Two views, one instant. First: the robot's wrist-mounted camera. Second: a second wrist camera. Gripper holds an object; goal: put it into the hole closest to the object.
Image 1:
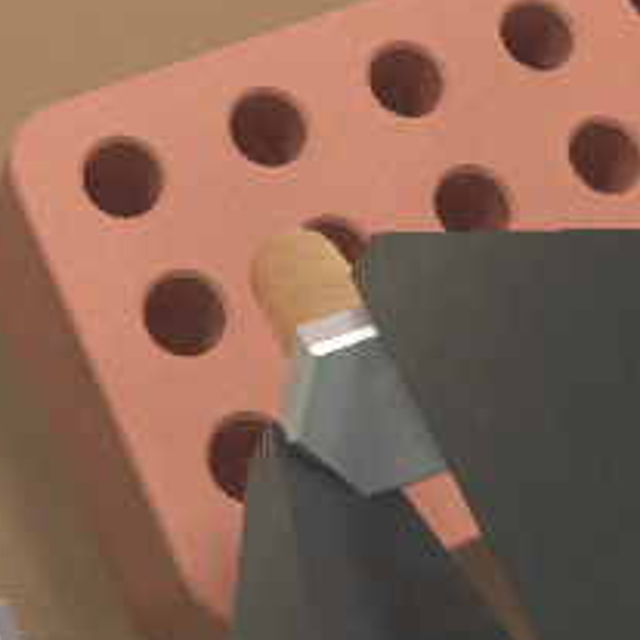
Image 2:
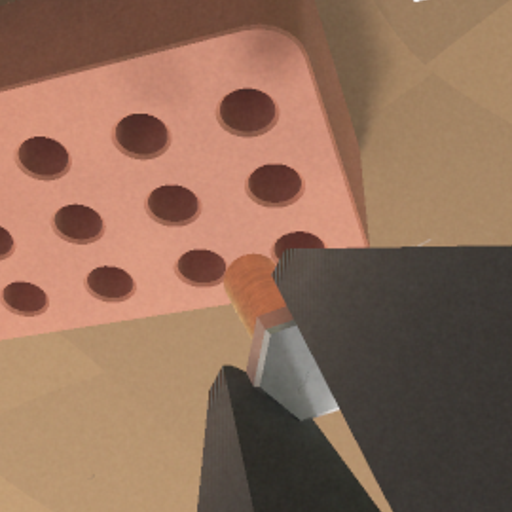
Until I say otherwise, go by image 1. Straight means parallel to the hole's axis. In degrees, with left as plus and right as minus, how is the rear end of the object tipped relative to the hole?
+7°

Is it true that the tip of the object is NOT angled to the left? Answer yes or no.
yes

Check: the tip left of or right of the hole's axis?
Right

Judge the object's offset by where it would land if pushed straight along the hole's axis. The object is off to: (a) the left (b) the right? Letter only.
b

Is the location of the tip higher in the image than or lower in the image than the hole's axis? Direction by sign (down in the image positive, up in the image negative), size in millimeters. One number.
3.5

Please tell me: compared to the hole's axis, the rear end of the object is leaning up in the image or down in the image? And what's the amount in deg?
33 deg down

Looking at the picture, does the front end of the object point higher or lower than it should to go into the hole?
higher
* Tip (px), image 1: (295,274)
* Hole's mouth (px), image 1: (186,314)
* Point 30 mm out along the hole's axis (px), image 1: (273,207)
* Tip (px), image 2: (253,281)
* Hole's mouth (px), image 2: (274,185)
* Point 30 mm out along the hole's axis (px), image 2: (276,336)
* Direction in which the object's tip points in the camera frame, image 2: [0.01, -0.14, 0.99]
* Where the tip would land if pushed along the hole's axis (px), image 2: (254,167)
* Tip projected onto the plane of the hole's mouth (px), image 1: (223,351)
